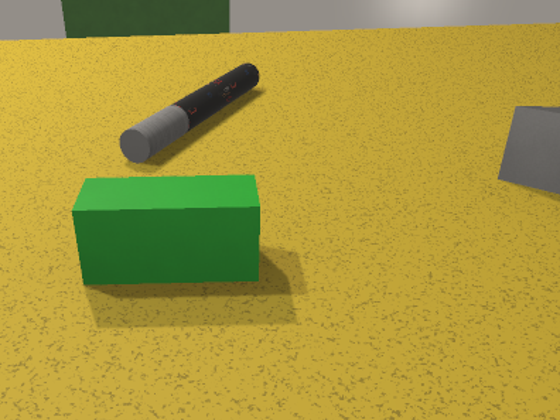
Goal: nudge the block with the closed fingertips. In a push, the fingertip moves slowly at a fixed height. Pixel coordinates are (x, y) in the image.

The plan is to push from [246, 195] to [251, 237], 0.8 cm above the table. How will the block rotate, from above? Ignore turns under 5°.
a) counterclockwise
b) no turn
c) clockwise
c
